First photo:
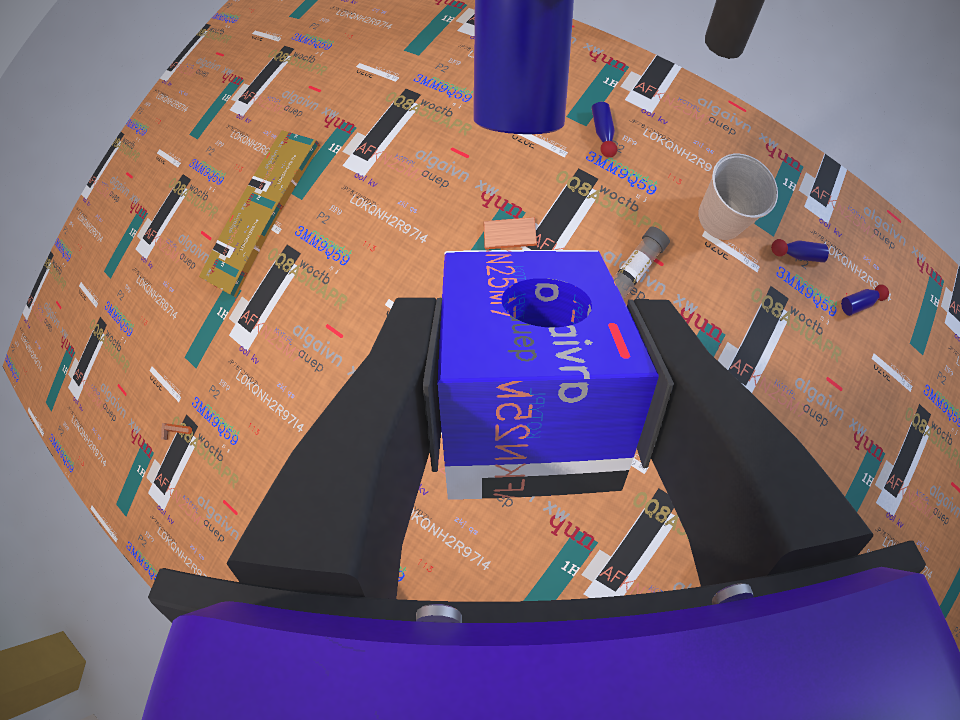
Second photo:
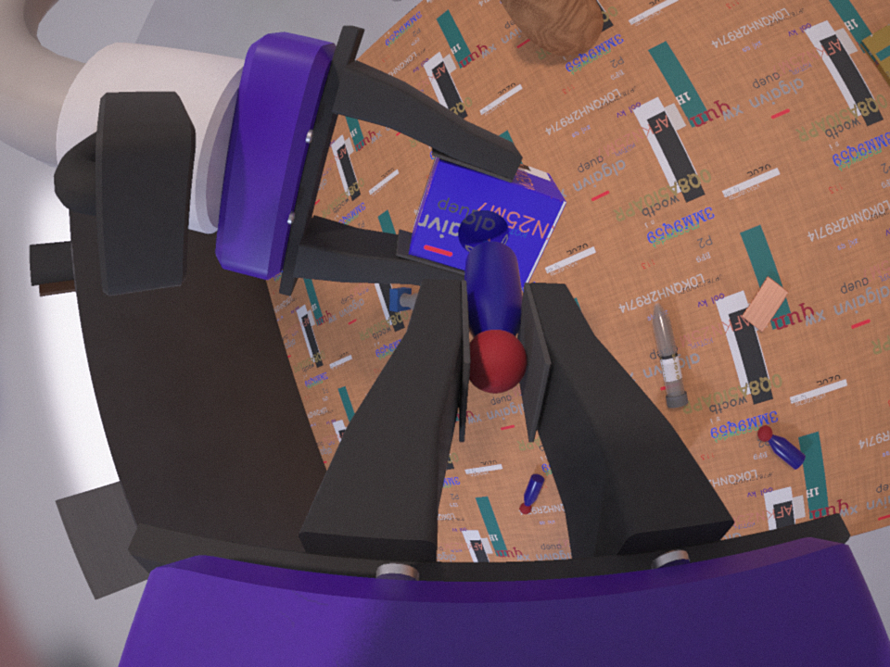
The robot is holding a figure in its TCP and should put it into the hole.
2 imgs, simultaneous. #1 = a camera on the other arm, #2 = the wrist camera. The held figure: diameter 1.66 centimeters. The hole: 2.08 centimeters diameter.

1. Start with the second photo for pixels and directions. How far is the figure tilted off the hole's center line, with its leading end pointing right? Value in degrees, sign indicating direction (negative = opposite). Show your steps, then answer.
Leading end at (491, 264)
50 mm back along its center line: (495, 371)
If it were straight, that would be at (506, 371)
The difference has a component of 10.6 px left
At about 4.42 px/mm, that's 10.6 / 4.42 = 2.4 mm
Its tail end leans asin(2.4 / 50) = 3° that way, so its leading end points right
=> 3

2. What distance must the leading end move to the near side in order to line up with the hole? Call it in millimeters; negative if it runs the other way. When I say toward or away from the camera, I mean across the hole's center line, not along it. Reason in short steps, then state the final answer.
The second photo: leading end at (491, 264), hole at (483, 233)
The first photo: leading end at (518, 122), hole at (546, 301)
Let g be the gap along the axis, d the offset away from the second photo's camera, and s the offset to the right in the second photo
s ≈ 1.2 mm
In the second photo it looks 9.8 mm out along the axis: 0.43 g + 0.9 d - 0.01 s = 9.8
In the first photo it looks 32.3 mm out along the axis: 0.85 g + 0.33 d + 0.42 s = 32.3
Solving: g = 40.7 mm, d = -8.6 mm
=> -8.6

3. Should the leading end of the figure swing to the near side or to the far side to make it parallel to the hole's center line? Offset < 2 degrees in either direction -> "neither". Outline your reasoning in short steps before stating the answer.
Leading end at (491, 264)
50 mm back along its center line: (495, 371)
If it were straight, that would be at (506, 371)
The difference has a component of 1.6 px to the near side
At about 3.25 px/mm, that's 1.6 / 3.25 = 0.5 mm
Its tail end leans asin(0.5 / 50) = 1° that way, so its leading end points to the far side
=> neither

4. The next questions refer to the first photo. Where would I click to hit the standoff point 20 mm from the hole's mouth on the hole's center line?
(553, 219)

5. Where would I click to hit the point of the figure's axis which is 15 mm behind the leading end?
(522, 43)

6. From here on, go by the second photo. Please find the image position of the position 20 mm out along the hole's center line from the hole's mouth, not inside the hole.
(486, 257)

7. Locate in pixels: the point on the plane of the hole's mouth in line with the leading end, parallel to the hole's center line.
(484, 214)

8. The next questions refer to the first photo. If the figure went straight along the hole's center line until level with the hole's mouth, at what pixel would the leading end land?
(512, 308)

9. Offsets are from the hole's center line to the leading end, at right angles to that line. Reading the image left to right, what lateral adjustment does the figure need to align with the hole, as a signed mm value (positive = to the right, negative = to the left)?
+7.6 mm

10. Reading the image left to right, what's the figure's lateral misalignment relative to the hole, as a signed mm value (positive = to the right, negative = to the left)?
-7.6 mm
